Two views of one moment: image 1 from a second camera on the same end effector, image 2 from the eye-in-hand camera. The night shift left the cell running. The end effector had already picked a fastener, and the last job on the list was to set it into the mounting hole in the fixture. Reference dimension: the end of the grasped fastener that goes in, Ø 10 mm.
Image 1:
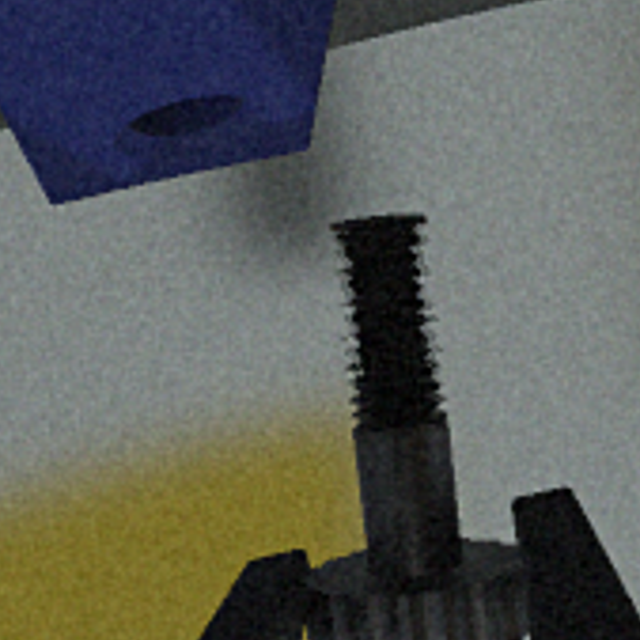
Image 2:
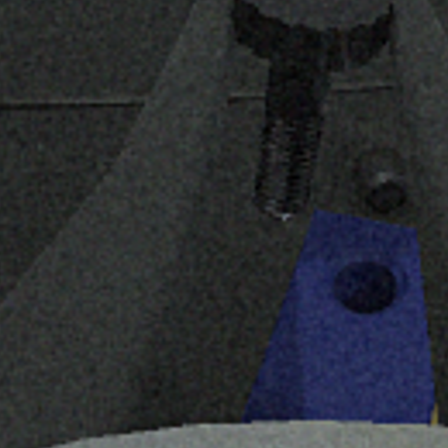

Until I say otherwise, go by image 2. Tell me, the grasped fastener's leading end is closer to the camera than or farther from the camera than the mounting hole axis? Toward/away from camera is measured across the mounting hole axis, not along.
Farther
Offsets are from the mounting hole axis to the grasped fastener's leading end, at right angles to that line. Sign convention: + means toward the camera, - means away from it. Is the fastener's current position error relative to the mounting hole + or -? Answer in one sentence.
The error is -.
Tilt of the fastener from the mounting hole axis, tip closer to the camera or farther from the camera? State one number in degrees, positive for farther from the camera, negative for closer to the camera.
-10
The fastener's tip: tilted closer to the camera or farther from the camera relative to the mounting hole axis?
Closer
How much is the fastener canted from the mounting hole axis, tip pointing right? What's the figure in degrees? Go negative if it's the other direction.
-8
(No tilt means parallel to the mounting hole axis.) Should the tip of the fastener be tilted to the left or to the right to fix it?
The tip should be tilted to the right.
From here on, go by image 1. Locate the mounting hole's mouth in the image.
(189, 128)
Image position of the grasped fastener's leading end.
(377, 219)
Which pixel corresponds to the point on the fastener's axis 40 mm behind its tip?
(421, 611)
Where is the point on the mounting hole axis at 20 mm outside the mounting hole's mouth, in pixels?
(232, 327)
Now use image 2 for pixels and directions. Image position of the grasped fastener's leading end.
(279, 201)
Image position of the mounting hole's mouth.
(365, 281)
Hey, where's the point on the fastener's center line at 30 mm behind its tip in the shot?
(303, 55)
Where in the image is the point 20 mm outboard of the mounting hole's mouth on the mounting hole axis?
(370, 211)
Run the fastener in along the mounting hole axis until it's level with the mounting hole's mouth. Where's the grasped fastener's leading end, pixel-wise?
(281, 240)
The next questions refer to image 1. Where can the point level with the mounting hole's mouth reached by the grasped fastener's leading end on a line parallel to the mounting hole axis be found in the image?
(352, 115)
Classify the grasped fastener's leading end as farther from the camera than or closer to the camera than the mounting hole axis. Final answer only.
Farther
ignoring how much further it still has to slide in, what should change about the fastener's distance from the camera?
make it closer
